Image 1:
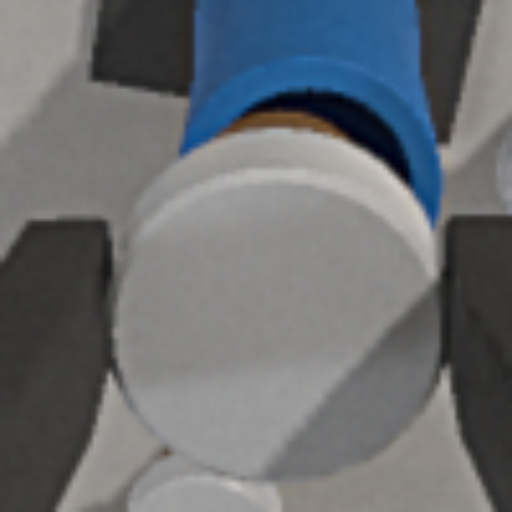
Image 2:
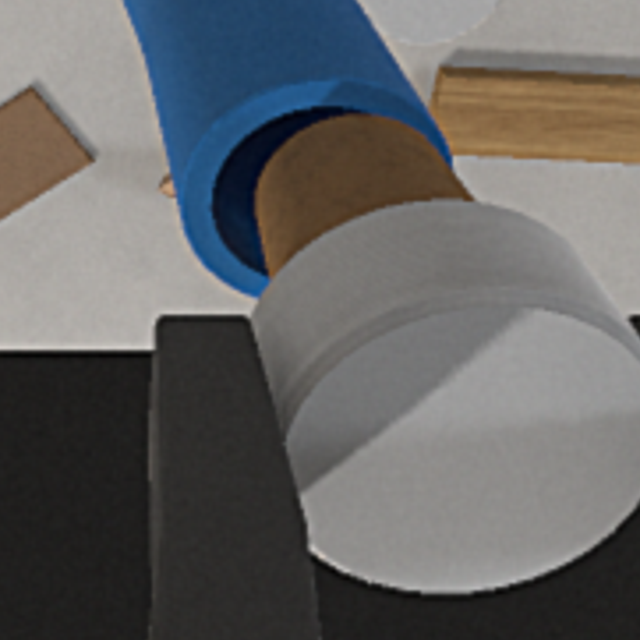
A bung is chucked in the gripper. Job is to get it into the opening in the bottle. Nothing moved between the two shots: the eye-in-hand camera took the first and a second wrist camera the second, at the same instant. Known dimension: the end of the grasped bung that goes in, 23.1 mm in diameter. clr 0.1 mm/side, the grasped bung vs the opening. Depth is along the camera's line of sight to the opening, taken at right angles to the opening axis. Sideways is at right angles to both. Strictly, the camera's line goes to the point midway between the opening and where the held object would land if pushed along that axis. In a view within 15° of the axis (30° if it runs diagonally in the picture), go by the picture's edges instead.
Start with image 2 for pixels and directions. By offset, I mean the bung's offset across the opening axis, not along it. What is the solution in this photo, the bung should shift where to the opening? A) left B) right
A
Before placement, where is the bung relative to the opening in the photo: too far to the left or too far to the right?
It's too far to the right.
